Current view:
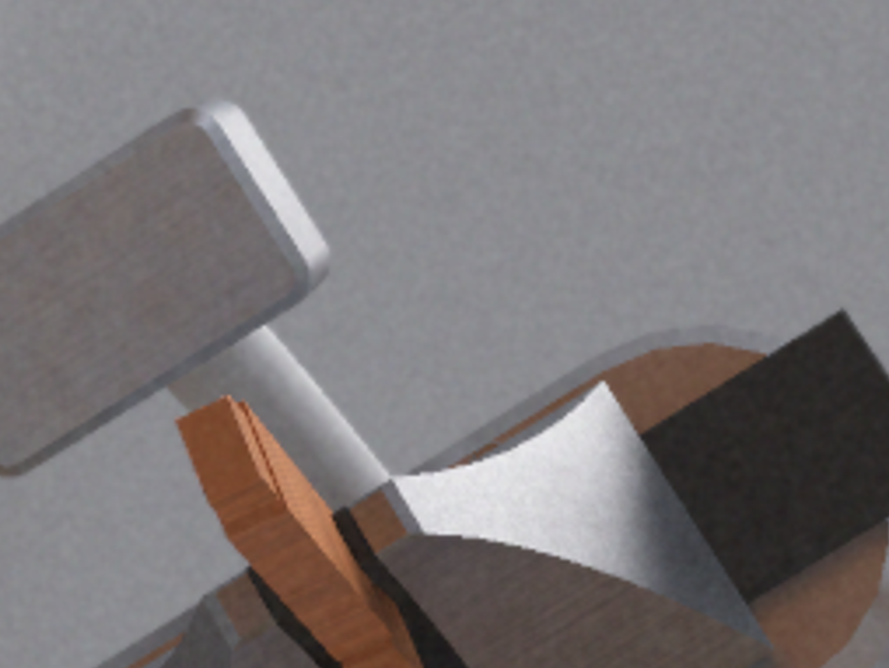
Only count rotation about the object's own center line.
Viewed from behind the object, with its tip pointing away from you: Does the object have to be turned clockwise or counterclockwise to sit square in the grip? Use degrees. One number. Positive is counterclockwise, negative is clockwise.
-7

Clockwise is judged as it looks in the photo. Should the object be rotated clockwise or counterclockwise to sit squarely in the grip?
Counterclockwise
